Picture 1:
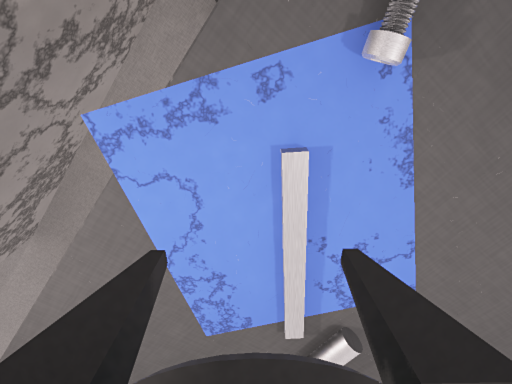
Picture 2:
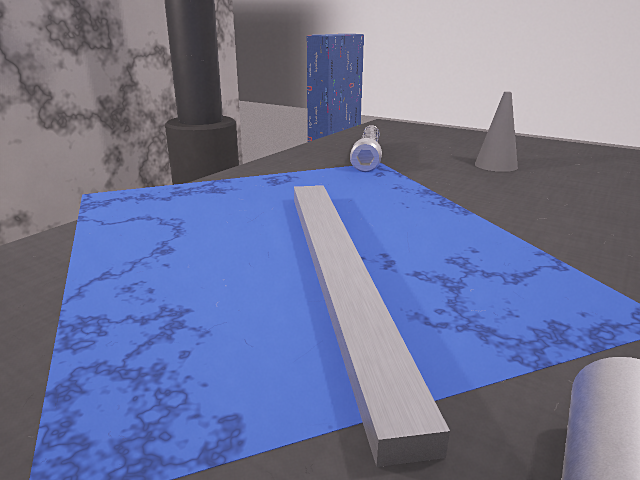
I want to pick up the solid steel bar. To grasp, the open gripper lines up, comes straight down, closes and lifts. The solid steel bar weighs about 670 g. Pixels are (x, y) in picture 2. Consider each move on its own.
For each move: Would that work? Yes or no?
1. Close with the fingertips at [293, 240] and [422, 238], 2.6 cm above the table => No
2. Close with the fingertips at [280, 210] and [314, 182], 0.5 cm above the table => No
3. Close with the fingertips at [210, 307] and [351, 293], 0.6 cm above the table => No
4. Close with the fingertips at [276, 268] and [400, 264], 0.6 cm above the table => Yes
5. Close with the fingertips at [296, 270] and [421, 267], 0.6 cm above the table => Yes
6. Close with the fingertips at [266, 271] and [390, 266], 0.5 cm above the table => Yes
